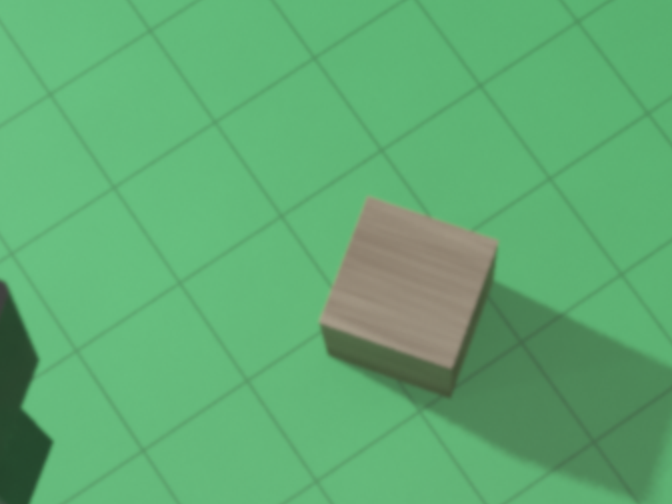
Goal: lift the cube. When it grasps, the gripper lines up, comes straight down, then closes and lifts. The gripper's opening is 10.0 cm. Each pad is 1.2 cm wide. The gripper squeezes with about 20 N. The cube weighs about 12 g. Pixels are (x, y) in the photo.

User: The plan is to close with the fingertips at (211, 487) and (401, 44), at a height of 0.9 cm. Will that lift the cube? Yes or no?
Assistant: No
